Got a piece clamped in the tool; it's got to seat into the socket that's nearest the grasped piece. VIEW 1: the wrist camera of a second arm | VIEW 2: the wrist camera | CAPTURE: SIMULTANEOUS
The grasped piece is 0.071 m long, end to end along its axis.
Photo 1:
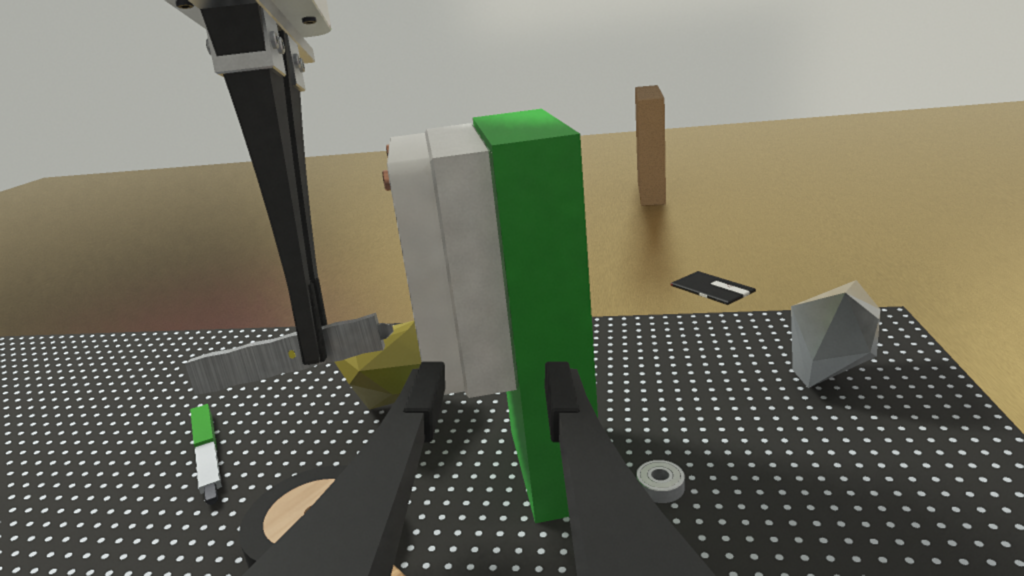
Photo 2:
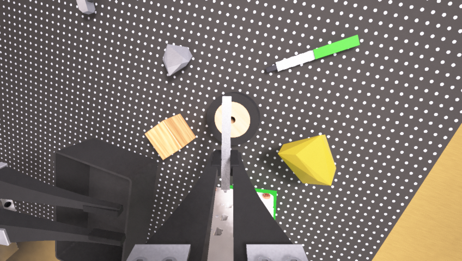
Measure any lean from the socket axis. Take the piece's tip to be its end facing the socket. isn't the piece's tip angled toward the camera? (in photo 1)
yes
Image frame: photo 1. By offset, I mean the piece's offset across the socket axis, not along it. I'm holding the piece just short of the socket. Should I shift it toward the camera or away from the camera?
I should shift it away from the camera.
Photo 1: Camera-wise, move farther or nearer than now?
Farther
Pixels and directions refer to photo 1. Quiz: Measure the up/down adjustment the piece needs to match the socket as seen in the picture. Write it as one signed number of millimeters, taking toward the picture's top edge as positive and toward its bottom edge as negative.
+4.0 mm
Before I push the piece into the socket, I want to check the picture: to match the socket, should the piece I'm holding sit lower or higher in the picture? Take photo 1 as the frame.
higher
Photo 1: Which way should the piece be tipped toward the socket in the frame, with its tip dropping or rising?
dropping
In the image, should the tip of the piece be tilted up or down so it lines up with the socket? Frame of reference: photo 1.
down
